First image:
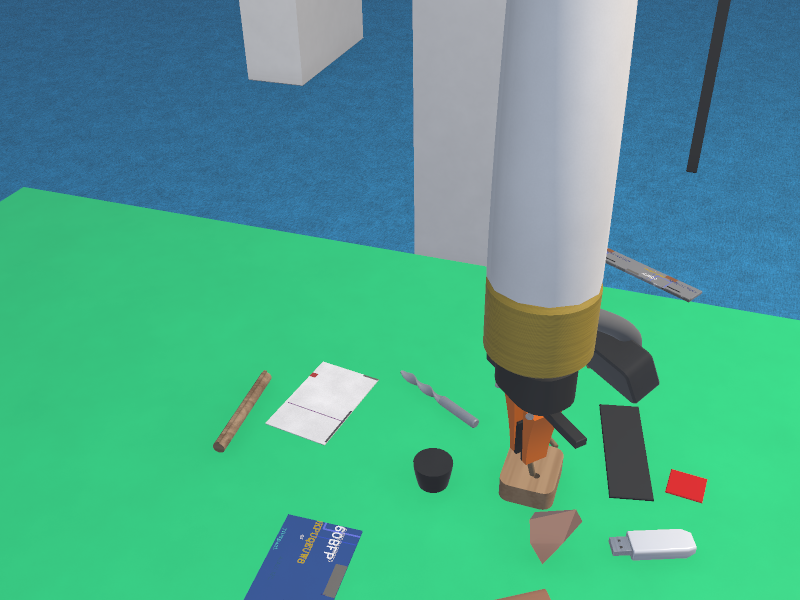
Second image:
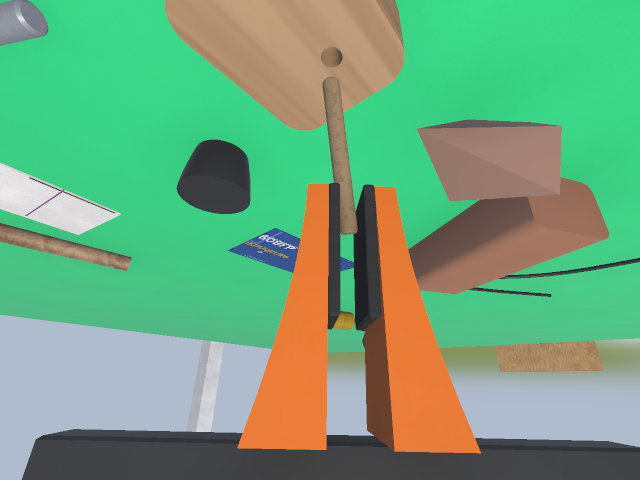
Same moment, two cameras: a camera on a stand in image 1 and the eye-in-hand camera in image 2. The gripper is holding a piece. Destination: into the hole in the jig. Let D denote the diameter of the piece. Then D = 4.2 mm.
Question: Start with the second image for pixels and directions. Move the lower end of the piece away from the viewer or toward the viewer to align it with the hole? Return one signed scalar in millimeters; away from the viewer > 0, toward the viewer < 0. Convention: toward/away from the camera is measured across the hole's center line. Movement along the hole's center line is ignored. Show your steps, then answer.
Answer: The second image: tip at [330, 81], hole at [331, 57]
The first image: tip at [532, 473], hole at [536, 475]
Let g be the gap along the axis, d the offset away from the second image's camera, and s the offset to the right in the second image
s ≈ -0.2 mm
In the second image it looks 5.0 mm out along the axis: 0.57 g + 0.82 d = 5.0
In the first image it looks 1.0 mm out along the axis: 0.7 g - 0.49 d - 0.52 s = 1.0
Solving: g = 3.7 mm, d = 3.5 mm
Final answer: -3.5
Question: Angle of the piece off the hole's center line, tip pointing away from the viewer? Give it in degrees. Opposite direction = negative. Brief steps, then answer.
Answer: If it were straight, the piece would be seen about 38° from end-on
It's seen about 57° from end-on
Its rear end leans 57 - 38 = 19° away from the viewer, so its tip points toward the viewer
Final answer: -19
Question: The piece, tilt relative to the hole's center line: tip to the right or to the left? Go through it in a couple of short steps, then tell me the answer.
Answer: Tip at [330, 81]
30 mm back along its center line: [345, 201]
If it were straight, that would be at [329, 183]
The difference has a component of 17.3 px to the right
At about 4.61 px/mm, that's 17.3 / 4.61 = 3.8 mm
Its rear end leans asin(3.8 / 30) = 7° that way, so its tip points to the left
Final answer: left
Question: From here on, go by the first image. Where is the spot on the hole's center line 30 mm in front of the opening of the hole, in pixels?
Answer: [539, 444]
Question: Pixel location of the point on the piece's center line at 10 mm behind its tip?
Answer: [531, 466]
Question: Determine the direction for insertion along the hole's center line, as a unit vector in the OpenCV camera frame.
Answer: [0.02, 0.83, 0.56]
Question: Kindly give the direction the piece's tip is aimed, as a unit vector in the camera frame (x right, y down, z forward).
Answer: [0.22, 0.63, 0.75]
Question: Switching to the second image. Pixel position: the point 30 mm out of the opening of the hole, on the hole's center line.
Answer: [330, 157]
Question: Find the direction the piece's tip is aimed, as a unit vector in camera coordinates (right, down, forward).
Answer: [-0.11, -0.99, 0.12]
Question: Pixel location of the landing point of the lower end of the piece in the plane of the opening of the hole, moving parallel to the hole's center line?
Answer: [330, 71]
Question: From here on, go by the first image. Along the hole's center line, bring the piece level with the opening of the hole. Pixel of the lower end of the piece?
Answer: [532, 477]
